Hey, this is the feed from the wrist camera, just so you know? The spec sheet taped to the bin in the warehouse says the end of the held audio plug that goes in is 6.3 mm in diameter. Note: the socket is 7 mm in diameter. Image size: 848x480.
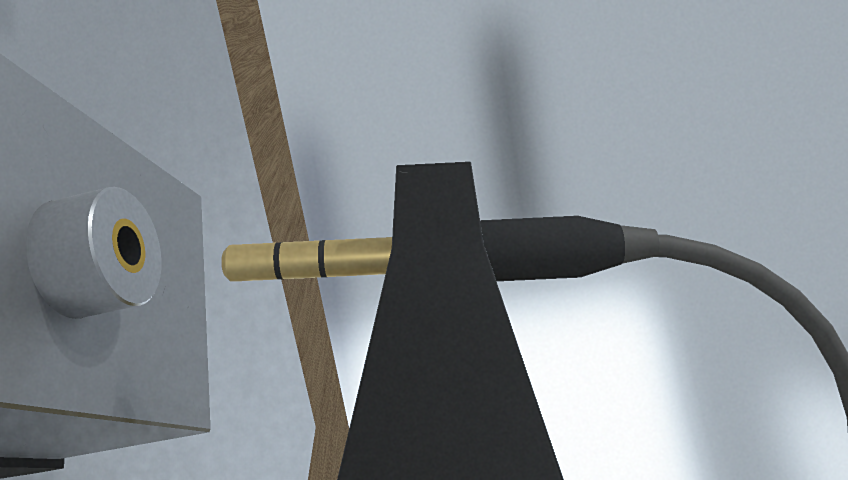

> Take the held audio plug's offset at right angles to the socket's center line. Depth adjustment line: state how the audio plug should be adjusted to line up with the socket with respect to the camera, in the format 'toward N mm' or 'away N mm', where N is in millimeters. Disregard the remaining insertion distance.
toward 2 mm

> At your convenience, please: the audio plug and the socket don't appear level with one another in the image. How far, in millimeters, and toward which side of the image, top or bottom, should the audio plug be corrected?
Toward the top, 7 mm

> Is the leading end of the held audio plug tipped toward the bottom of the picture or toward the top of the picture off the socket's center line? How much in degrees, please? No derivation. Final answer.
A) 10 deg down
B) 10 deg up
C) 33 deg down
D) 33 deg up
B

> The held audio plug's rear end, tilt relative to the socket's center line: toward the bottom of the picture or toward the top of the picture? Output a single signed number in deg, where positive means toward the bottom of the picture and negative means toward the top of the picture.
10

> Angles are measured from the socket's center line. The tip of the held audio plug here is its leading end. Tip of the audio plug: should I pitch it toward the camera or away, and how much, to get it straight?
Away, 8°

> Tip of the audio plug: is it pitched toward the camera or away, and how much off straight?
Toward, 8°
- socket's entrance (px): (129, 245)
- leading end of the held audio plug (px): (225, 263)
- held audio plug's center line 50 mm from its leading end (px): (516, 249)
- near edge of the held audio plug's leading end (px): (221, 264)
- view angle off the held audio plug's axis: 74 deg
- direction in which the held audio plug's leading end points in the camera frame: [-1.00, 0.05, 0.01]
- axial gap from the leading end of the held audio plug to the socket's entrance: 15 mm
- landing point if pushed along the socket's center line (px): (144, 281)
